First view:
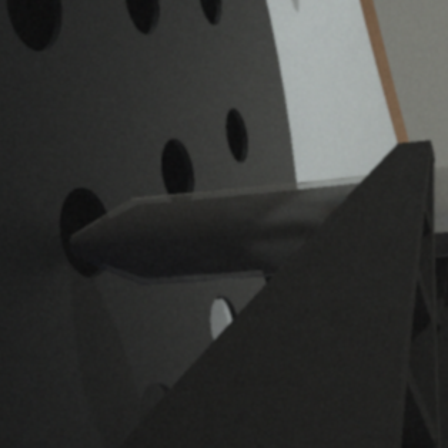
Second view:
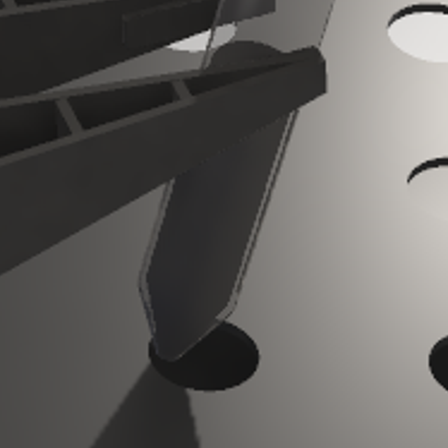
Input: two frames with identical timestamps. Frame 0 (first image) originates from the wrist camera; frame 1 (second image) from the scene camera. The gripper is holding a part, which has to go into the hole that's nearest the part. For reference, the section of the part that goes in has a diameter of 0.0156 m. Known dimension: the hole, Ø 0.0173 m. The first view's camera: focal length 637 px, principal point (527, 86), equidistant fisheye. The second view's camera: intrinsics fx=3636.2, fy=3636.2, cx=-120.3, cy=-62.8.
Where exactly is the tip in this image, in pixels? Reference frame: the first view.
(74, 245)

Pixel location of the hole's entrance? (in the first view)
(87, 232)

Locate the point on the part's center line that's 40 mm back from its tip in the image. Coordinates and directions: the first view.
(274, 230)

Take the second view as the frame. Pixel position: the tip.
(168, 352)

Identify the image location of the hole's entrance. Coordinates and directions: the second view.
(203, 353)

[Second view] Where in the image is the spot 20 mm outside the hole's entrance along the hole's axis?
(214, 254)

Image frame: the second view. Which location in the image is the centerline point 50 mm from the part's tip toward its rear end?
(240, 118)

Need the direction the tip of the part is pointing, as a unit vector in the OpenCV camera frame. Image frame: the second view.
[-0.16, 0.76, 0.63]

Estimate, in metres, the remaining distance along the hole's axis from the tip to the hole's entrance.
0.0005 m

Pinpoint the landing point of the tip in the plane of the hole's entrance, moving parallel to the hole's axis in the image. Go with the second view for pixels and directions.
(167, 354)

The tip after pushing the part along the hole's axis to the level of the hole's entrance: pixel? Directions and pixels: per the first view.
(72, 245)

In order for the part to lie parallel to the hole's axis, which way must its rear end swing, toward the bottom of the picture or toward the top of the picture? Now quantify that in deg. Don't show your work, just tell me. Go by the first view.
up, 2°

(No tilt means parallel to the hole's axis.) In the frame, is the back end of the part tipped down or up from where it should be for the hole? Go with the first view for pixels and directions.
down

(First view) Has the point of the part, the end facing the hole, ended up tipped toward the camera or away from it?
Toward the camera

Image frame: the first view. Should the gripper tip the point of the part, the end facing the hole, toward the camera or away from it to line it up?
Away from it

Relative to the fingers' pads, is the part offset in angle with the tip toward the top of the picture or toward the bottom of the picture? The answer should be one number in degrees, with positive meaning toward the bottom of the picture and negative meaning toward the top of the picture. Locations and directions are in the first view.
-7

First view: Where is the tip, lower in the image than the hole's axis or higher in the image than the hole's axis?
lower

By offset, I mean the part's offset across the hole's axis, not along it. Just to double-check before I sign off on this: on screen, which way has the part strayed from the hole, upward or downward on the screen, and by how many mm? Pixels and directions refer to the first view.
Downward, 2.2 mm

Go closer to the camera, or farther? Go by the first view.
Farther.

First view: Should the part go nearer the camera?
No

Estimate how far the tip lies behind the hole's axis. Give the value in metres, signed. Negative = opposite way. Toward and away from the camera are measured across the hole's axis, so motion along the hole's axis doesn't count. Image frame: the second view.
-0.0011

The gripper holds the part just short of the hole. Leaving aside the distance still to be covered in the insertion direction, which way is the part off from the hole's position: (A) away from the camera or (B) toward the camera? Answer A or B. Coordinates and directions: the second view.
B

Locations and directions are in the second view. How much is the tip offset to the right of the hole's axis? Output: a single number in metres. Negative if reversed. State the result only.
-0.0055

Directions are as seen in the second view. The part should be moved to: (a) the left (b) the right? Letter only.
b
